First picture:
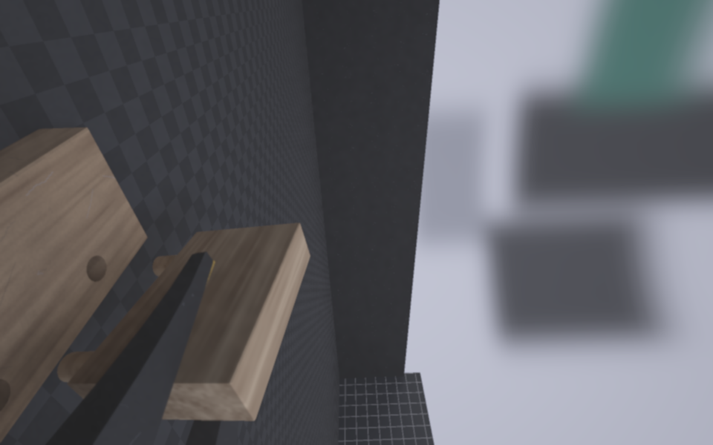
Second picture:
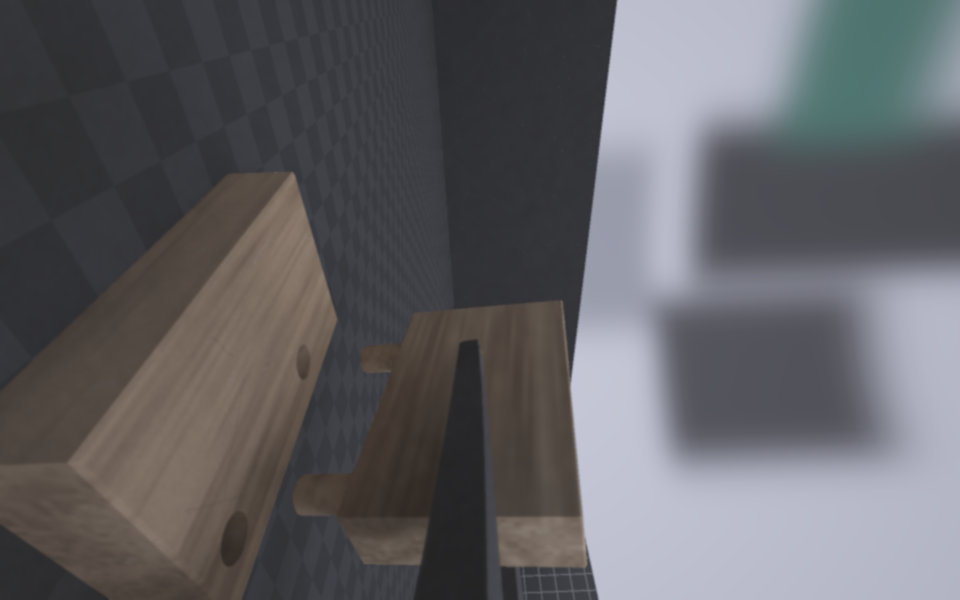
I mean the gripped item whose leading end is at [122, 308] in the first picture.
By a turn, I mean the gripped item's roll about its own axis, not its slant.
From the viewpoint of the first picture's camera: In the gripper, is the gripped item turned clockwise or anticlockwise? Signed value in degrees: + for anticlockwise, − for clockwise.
-11

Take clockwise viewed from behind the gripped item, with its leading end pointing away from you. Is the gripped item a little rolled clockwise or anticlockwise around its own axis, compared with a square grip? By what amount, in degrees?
clockwise, 11°

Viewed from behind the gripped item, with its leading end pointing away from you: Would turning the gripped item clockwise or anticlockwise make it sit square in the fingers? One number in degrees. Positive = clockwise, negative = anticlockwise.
-11
